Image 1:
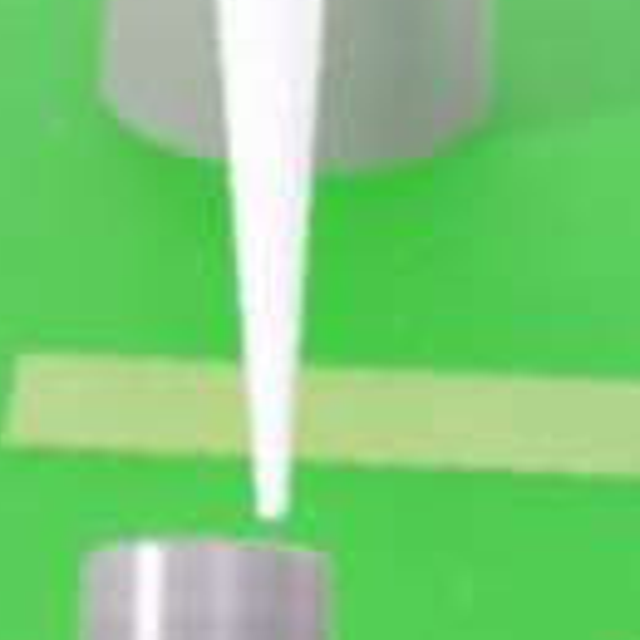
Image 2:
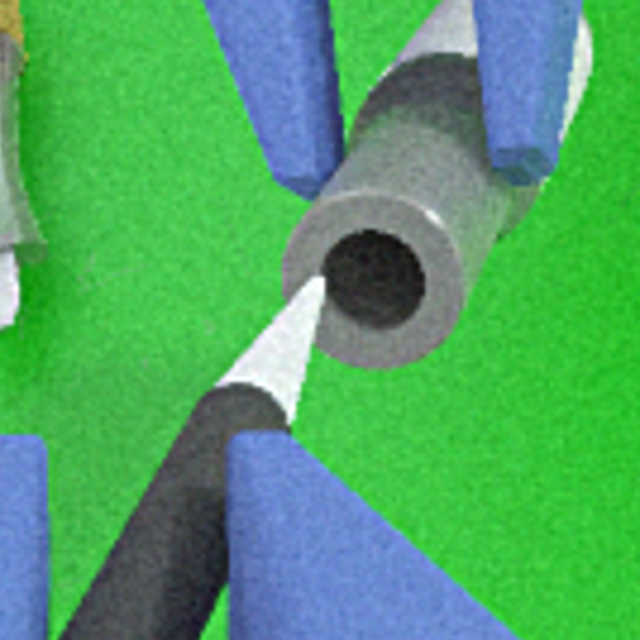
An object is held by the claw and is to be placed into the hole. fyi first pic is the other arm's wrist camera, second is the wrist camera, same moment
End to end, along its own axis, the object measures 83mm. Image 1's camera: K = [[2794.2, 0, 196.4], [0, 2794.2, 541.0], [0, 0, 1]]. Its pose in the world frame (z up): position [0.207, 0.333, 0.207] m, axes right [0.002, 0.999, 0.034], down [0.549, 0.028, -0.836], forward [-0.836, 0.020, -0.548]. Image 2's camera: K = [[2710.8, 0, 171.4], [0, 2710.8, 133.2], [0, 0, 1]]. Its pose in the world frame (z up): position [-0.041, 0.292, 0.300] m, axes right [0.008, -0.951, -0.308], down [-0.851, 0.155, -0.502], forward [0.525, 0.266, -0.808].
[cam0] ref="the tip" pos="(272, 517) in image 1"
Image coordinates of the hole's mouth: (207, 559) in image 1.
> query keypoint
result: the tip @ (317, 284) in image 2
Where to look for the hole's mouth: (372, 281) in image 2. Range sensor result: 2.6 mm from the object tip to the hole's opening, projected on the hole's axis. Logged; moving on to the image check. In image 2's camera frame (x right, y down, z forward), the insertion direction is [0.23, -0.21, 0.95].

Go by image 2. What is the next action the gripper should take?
Shift the object 4.0 mm right. Then push it straight in.
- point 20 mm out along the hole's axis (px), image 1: (214, 244)
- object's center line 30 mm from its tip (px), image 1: (270, 52)
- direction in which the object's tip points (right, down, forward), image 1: [0.00, 0.98, -0.20]
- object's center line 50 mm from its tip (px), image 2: (196, 514)
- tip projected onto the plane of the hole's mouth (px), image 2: (323, 275)
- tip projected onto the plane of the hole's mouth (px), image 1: (272, 558)
